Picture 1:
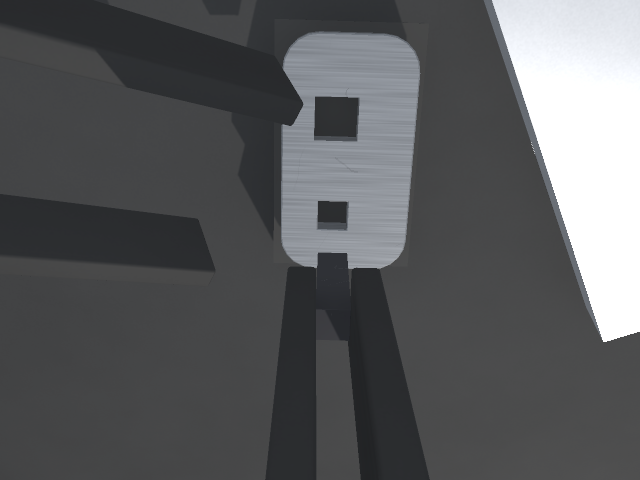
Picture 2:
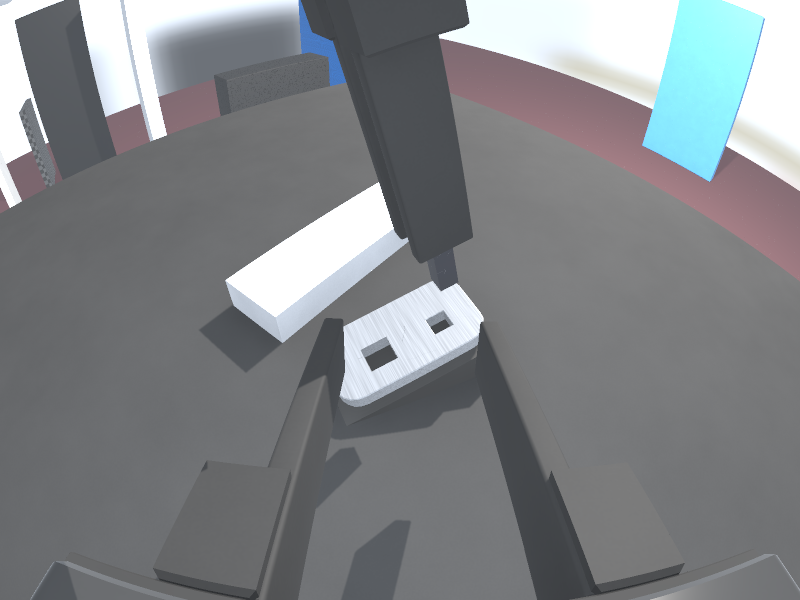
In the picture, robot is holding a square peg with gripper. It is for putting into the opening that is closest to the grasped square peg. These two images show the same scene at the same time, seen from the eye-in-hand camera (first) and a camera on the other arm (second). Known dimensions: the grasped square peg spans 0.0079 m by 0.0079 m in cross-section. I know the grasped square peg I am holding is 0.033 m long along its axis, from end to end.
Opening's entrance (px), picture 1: (332, 215)
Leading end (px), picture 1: (332, 265)
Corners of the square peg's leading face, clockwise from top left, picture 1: (317, 252), (347, 252), (345, 279), (317, 278)
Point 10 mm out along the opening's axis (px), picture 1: (333, 227)
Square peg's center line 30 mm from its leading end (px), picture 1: (332, 319)
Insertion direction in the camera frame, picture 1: [0.01, -0.36, 0.93]
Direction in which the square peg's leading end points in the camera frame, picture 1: [0.02, -0.36, 0.93]
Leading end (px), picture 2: (444, 280)
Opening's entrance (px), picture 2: (439, 322)
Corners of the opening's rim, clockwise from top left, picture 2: (425, 319), (443, 310), (453, 324), (434, 334)
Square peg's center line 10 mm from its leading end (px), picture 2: (441, 263)
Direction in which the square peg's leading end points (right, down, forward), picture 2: [0.21, 0.61, 0.77]
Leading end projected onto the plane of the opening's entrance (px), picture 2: (452, 315)
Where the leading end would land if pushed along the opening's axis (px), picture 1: (330, 235)

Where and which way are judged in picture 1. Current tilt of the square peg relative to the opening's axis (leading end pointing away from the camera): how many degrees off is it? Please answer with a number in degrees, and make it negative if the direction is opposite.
-0.2

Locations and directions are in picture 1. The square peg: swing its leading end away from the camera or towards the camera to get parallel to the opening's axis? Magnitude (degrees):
Away, 0.2°

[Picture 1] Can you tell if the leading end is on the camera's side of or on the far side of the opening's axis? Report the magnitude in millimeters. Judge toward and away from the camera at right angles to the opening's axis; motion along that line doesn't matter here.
Far side, 6.3 mm

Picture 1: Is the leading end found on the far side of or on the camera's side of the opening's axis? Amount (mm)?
Far side, 6.3 mm

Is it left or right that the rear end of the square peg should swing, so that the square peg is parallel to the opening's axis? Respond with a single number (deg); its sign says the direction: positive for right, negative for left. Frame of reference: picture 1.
0.8

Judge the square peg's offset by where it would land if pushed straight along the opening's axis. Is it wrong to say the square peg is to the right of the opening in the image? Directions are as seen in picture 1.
Yes

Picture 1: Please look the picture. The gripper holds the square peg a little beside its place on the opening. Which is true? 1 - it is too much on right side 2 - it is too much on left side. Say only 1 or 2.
2

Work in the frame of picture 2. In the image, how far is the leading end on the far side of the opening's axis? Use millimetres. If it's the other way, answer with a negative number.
1.7
